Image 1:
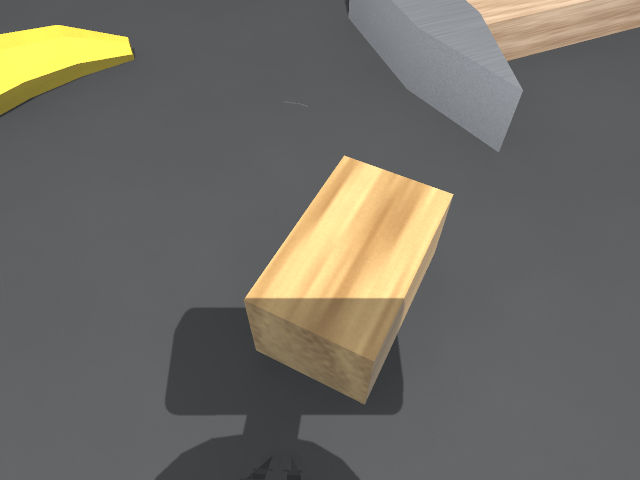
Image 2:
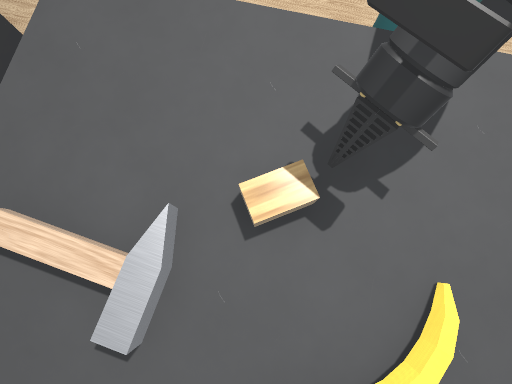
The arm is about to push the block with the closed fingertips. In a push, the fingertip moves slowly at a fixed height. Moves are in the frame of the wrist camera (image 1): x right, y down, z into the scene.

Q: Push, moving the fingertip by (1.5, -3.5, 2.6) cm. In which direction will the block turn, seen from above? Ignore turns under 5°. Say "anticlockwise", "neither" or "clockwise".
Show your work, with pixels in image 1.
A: The push goes from (283, 474) to (338, 317).
In image 1, it goes mostly up.
The center of mass is at (353, 272). Projected to the push's height, it's at (353, 277).
The push's line passes through the center of mass.
Pushing up, through the center of mass, slides it with almost no turn.
Answer: neither
